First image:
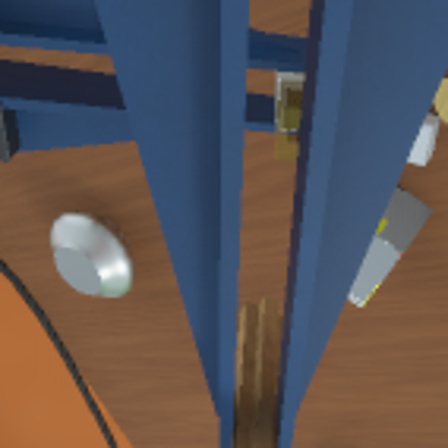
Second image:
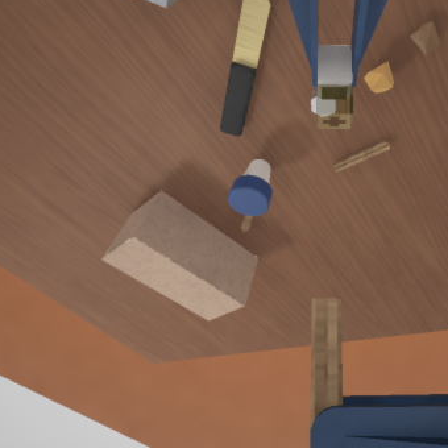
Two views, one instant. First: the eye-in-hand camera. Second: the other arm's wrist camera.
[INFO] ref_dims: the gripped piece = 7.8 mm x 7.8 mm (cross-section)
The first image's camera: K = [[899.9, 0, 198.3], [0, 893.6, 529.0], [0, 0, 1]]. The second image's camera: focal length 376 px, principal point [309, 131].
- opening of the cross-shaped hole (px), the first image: [307, 135]
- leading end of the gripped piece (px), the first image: [262, 313]
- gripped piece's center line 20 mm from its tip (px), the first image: [258, 385]
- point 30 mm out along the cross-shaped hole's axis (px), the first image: [312, 210]
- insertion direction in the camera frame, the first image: [0.04, -0.79, 0.61]
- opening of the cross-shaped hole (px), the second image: [334, 121]
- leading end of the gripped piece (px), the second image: [326, 298]
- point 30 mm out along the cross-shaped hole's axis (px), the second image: [335, 201]
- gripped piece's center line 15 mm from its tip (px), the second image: [326, 359]
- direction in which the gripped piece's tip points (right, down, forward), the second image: [0.02, -0.90, 0.44]
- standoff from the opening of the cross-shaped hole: 60 mm
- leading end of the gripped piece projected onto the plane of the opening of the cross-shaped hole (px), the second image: [327, 108]
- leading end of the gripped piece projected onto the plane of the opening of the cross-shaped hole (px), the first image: [260, 147]

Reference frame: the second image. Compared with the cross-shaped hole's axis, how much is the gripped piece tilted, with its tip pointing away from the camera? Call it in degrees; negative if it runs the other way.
2

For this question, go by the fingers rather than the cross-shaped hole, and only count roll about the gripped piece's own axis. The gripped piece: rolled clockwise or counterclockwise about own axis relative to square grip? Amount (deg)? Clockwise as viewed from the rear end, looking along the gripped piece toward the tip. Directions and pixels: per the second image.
24 degrees clockwise

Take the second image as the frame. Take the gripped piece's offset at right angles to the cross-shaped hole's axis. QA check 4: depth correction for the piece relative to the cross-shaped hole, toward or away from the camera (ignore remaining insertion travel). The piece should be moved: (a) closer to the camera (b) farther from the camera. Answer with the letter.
b

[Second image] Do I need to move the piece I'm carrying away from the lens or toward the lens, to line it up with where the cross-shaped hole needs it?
I need to move it away from the lens.

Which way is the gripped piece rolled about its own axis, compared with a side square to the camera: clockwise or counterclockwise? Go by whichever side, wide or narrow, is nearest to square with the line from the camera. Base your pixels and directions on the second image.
clockwise

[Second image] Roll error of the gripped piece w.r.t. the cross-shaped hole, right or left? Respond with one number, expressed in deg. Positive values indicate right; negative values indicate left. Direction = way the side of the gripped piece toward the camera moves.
24

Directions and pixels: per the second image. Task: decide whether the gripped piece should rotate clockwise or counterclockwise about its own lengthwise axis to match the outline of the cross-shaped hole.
counterclockwise

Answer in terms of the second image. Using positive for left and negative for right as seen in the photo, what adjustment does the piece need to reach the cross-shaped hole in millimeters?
-3 mm

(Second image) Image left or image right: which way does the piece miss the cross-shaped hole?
Image left

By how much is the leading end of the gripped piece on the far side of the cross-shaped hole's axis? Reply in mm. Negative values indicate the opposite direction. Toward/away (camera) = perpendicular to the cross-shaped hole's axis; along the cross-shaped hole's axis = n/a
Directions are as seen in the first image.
2

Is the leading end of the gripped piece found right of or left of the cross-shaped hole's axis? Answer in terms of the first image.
left

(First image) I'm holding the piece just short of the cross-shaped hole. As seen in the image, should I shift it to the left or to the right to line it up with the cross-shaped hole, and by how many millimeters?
To the right, 11 mm
